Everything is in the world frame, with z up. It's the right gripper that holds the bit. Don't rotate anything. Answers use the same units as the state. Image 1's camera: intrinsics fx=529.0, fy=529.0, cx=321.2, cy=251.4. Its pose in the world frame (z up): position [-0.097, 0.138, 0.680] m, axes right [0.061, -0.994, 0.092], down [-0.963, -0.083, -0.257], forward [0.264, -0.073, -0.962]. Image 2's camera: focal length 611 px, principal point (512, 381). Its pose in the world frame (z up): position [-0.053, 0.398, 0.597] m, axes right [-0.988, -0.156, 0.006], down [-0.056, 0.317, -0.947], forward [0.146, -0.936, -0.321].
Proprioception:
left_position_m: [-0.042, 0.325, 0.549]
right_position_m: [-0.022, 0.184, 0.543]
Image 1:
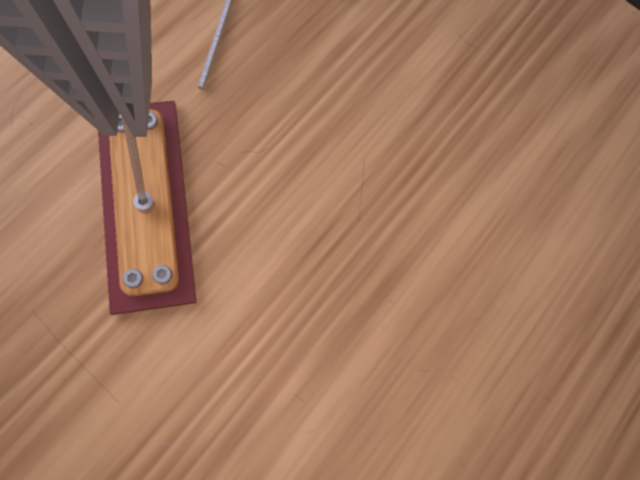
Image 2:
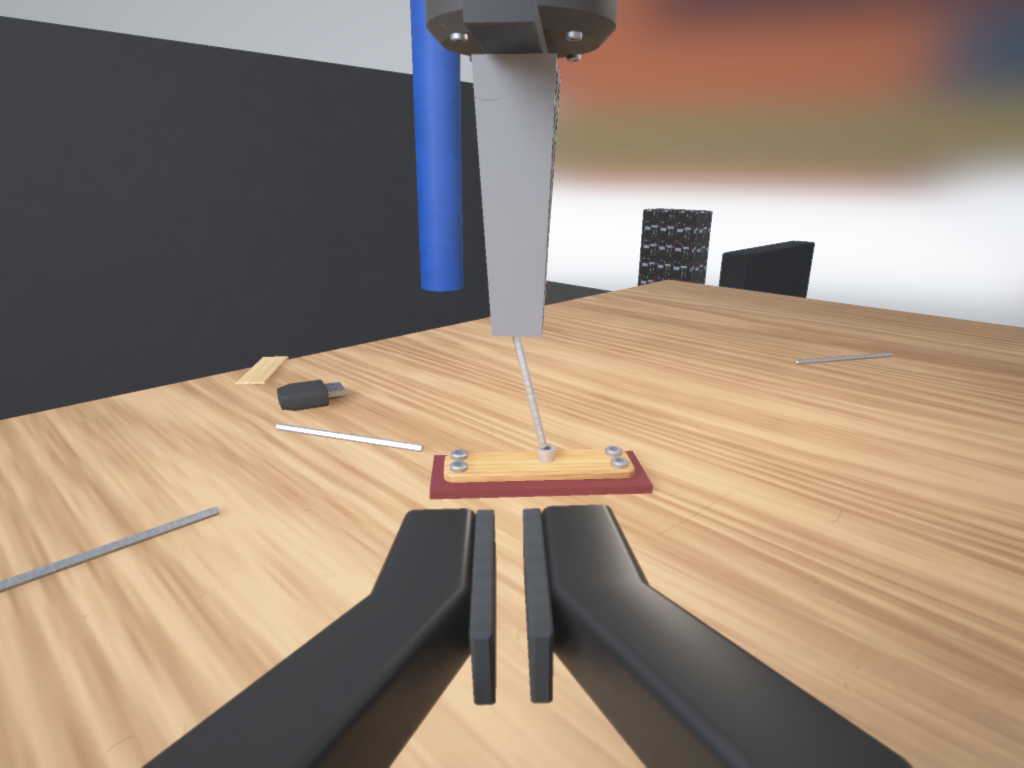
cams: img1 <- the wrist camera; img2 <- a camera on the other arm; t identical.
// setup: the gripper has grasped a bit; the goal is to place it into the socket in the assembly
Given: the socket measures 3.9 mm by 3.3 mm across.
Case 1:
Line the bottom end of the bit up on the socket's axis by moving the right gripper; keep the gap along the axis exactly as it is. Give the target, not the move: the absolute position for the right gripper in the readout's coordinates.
[-0.023, 0.184, 0.543]

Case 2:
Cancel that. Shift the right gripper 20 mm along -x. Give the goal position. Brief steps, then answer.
Now at [-0.022, 0.184, 0.543]
Move by [-0.020, 0.000, 0.000]
x: -0.022 - 0.020 = -0.042
y: 0.184 + 0.000 = 0.184
z: 0.543 + 0.000 = 0.543
=> [-0.042, 0.184, 0.543]
